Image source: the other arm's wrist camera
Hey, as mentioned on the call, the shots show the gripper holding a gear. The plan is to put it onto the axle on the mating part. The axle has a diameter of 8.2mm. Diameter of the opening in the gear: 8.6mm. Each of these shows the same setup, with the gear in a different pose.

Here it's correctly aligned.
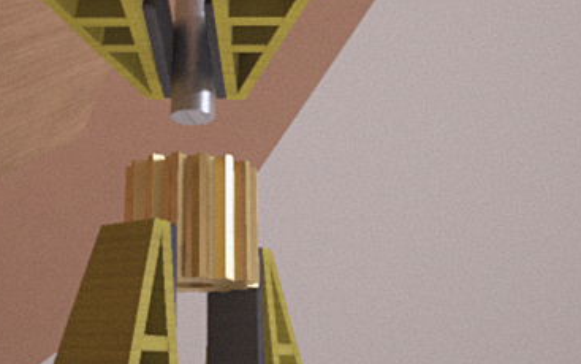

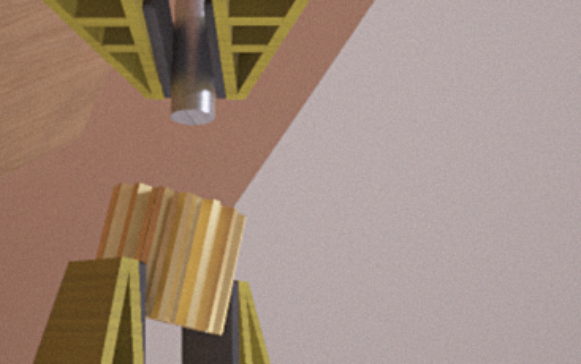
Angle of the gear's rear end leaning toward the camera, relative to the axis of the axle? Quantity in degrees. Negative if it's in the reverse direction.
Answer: -2.8
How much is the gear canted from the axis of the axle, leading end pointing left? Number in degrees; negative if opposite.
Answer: -12.3
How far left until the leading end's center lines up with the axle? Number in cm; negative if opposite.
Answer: -0.19
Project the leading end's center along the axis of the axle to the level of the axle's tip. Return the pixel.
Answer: (181, 111)
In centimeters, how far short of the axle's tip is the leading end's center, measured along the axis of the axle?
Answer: 1.73 cm

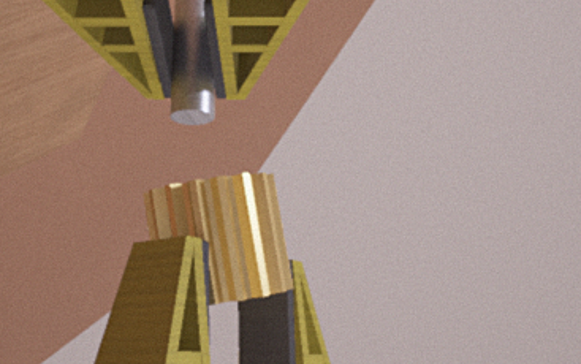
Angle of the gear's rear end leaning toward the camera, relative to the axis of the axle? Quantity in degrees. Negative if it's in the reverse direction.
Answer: -8.9
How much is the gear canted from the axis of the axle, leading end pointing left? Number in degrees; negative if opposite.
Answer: 9.1
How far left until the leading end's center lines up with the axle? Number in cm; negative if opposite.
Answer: 0.32
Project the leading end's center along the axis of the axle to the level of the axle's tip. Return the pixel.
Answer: (209, 117)
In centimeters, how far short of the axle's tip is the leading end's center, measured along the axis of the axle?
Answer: 1.30 cm

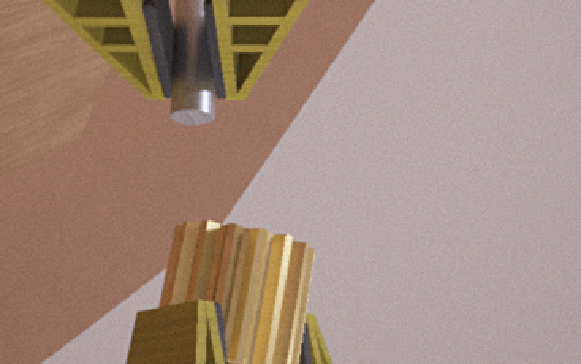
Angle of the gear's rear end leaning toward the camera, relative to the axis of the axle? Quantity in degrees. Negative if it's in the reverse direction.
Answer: 1.4
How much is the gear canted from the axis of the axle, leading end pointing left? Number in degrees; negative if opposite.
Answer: -10.6
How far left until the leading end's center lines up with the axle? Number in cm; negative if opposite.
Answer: 0.93
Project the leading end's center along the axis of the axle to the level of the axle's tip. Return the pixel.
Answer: (243, 105)
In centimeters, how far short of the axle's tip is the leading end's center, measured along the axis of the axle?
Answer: 2.45 cm

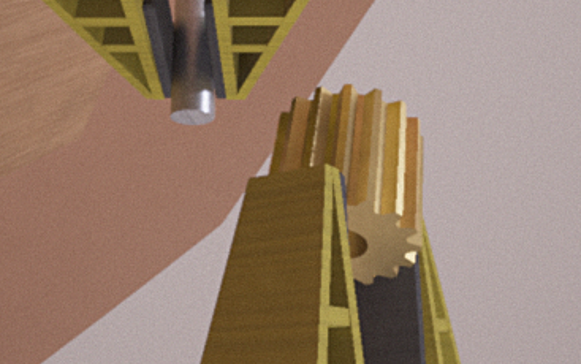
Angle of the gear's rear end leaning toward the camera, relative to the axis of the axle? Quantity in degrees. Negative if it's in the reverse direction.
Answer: 21.9
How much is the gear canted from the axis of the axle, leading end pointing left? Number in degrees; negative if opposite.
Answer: -9.8
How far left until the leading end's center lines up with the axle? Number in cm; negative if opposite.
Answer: 2.72
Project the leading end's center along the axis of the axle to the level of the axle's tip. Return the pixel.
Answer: (346, 81)
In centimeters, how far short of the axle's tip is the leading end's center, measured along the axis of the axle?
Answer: 0.96 cm

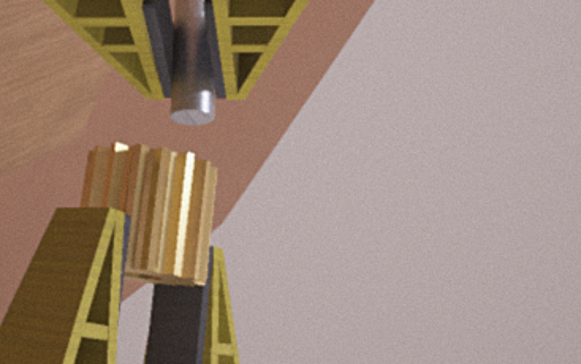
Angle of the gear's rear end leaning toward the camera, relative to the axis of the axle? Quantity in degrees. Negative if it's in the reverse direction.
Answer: -1.6
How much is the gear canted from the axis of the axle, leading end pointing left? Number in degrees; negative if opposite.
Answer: -5.6
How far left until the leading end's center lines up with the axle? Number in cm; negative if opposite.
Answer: -0.71
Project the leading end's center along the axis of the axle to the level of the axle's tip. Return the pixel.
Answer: (154, 117)
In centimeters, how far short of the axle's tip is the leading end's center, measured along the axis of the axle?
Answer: 0.90 cm
